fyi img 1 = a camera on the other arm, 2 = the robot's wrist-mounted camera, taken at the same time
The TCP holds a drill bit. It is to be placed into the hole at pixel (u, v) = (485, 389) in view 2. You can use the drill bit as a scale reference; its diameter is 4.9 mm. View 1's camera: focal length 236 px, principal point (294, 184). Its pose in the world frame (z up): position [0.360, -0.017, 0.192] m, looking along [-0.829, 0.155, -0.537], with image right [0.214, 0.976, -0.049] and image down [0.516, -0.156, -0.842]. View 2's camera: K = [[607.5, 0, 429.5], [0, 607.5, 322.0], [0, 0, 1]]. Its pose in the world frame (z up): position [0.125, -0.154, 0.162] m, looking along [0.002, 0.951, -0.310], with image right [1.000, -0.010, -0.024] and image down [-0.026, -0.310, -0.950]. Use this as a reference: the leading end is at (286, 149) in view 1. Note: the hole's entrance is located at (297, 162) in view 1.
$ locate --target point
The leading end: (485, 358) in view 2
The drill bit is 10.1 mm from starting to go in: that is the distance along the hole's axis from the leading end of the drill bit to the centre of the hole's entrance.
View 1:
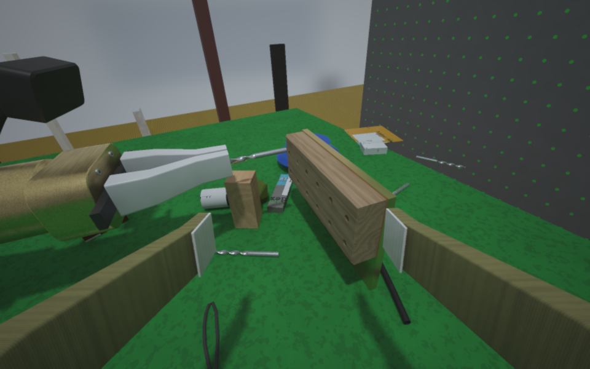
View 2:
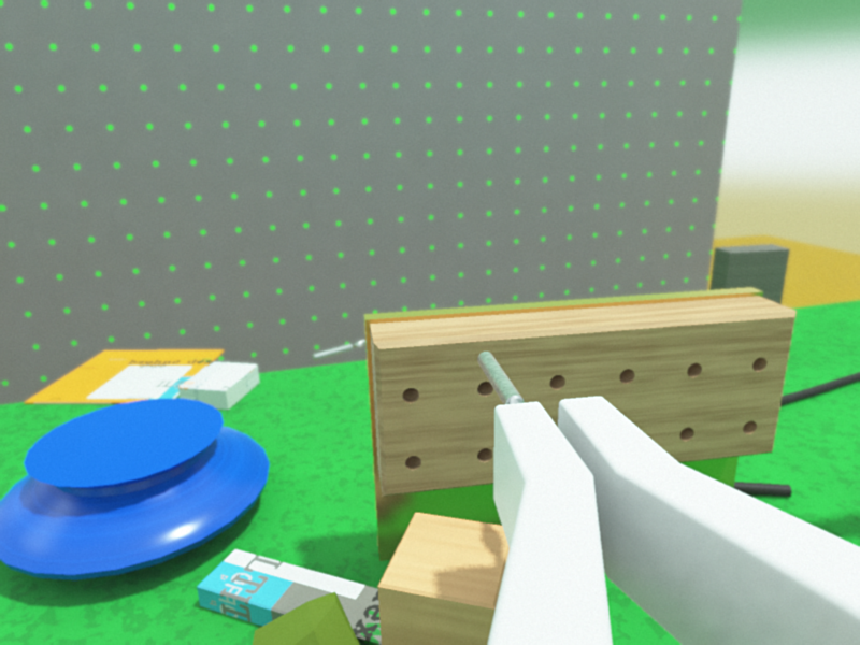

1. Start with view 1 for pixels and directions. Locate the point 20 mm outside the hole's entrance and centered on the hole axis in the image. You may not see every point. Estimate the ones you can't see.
(279, 166)

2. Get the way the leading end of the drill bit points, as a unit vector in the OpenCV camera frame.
[0.94, -0.23, 0.27]

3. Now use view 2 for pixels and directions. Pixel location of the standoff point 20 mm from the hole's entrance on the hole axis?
(501, 416)

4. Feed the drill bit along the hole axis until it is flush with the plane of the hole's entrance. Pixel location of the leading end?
(477, 347)

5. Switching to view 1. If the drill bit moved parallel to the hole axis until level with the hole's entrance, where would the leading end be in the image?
(295, 148)

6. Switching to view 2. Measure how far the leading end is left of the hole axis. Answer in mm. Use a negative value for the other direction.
3.1

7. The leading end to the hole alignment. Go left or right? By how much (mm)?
3.1 mm right

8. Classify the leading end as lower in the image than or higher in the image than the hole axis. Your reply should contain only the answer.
higher

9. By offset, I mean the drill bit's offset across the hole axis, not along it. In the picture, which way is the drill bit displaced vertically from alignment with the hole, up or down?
Up
